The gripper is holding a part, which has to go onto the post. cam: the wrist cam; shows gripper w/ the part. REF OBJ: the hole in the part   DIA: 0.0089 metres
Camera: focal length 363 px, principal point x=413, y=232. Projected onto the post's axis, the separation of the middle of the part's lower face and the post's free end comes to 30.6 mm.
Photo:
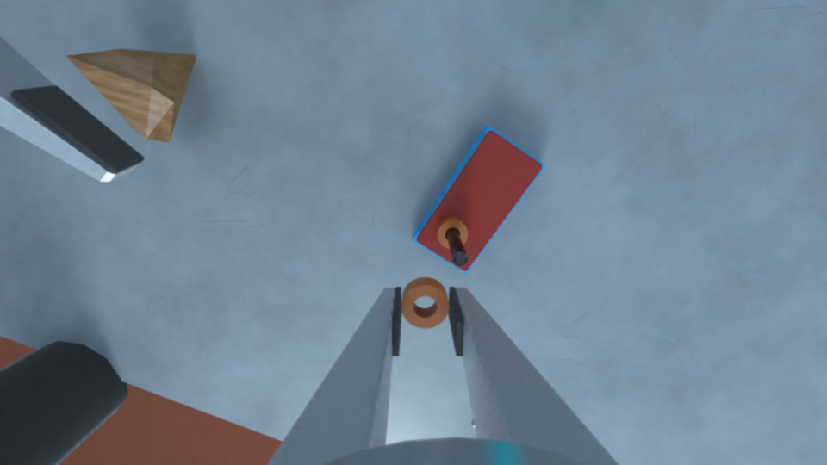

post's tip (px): x=460, y=260
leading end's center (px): x=424, y=297
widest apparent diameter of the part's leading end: 45 px
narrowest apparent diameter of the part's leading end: 41 px
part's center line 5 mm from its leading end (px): x=425, y=303
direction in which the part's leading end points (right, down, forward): [0.00, -0.26, 0.97]
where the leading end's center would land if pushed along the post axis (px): x=424, y=270
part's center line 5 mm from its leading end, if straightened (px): x=424, y=303

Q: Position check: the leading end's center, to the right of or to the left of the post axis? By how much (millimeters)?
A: left, 17.9 mm

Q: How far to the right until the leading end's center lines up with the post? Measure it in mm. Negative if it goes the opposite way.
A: 17.9

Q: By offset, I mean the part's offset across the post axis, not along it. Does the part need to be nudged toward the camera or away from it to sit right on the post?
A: Toward it

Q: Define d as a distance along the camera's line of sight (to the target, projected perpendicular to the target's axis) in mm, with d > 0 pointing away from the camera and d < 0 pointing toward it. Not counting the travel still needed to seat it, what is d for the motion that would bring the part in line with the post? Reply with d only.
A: -2.1
